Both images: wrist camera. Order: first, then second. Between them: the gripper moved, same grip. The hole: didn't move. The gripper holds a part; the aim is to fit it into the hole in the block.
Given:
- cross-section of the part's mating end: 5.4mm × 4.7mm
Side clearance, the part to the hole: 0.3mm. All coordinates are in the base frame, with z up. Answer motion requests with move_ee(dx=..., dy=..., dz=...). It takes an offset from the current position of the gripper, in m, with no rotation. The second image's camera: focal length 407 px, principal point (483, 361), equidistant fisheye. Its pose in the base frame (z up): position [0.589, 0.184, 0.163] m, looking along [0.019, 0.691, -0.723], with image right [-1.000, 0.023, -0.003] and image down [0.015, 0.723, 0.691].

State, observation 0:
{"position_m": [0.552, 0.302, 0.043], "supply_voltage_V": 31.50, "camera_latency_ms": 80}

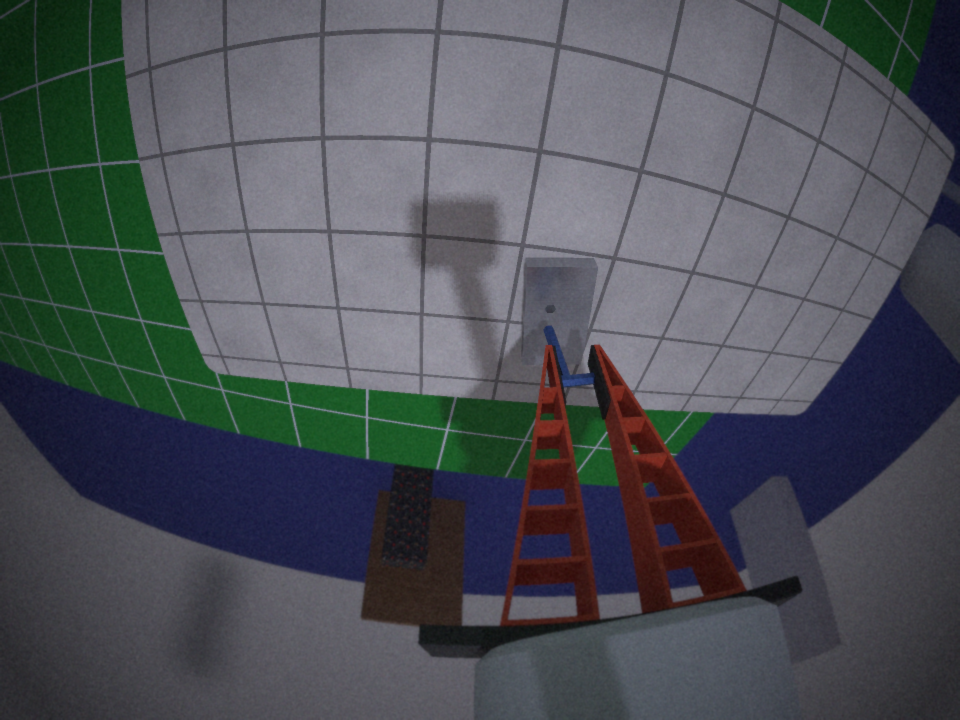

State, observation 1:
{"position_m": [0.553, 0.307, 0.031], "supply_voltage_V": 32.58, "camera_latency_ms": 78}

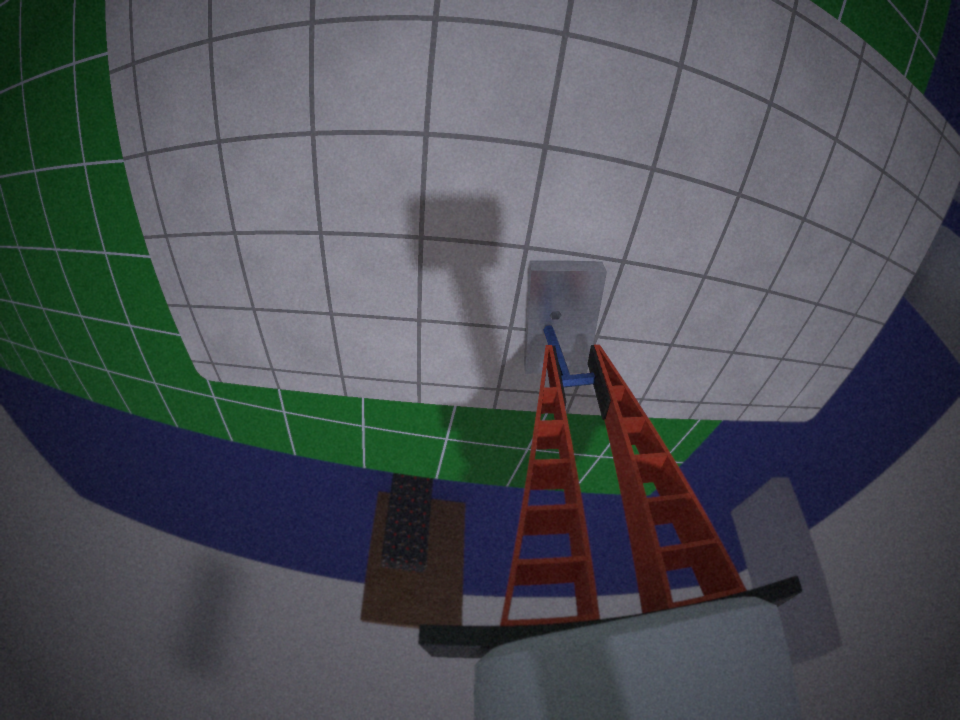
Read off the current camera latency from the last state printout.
78 ms
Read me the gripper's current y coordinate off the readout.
0.307 m
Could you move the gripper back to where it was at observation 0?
move_ee(dx=-0.001, dy=-0.005, dz=0.012)
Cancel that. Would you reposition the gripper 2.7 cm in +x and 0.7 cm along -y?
move_ee(dx=0.027, dy=-0.007, dz=0.000)
